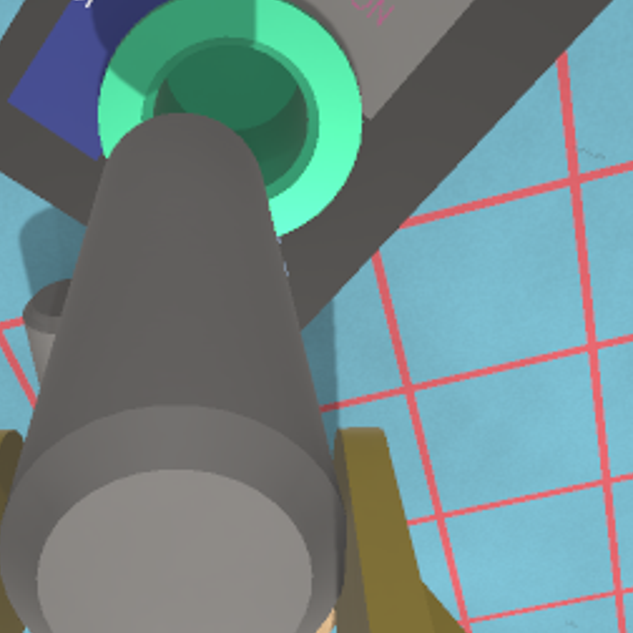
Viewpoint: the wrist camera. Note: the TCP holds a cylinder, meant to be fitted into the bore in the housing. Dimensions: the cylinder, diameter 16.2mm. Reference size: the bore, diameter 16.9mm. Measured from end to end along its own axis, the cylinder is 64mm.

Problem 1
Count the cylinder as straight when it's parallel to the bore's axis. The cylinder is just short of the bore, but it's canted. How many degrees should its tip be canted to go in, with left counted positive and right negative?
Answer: -2°
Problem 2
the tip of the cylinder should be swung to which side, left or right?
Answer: right
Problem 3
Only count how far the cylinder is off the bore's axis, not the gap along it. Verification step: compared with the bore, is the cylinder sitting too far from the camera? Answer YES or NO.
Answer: YES
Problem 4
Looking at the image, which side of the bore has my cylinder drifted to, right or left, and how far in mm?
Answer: Left, 4 mm
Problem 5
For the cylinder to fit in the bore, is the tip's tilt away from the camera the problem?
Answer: Yes
